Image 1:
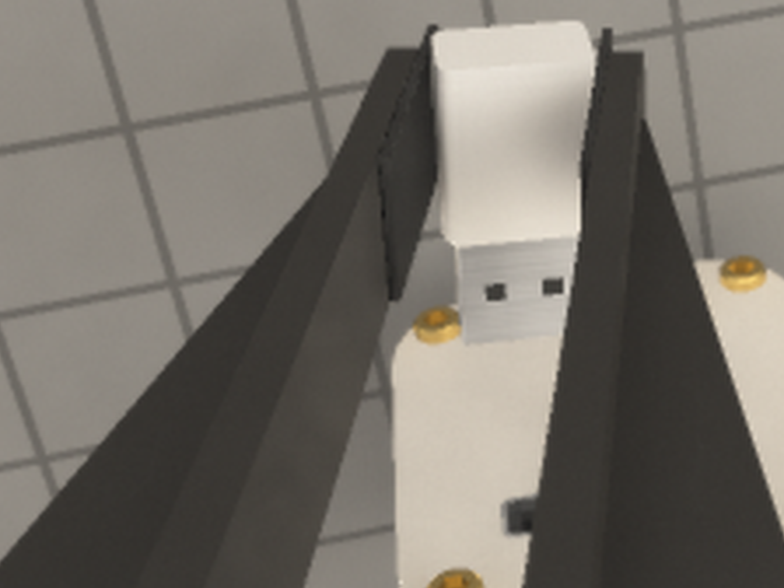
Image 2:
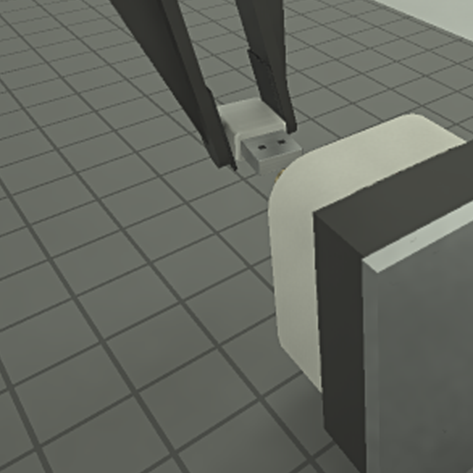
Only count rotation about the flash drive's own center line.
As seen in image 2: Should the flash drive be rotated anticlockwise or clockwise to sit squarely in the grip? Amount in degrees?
Anticlockwise, 13°
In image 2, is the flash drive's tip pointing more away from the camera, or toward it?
Toward
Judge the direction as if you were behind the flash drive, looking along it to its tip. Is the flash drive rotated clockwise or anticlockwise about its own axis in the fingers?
Anticlockwise
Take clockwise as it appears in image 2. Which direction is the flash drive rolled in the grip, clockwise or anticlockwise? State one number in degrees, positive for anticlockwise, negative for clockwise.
-13
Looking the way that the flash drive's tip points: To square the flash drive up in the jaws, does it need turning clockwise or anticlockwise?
Clockwise
